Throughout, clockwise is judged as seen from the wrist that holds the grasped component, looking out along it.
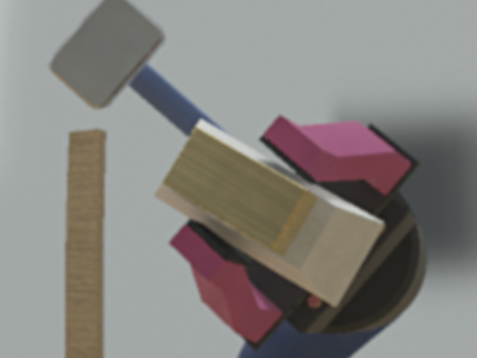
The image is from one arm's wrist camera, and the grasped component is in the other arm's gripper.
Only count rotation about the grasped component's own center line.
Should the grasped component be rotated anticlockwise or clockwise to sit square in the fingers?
Anticlockwise

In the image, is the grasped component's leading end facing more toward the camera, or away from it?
Toward

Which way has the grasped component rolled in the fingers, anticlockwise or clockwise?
Clockwise
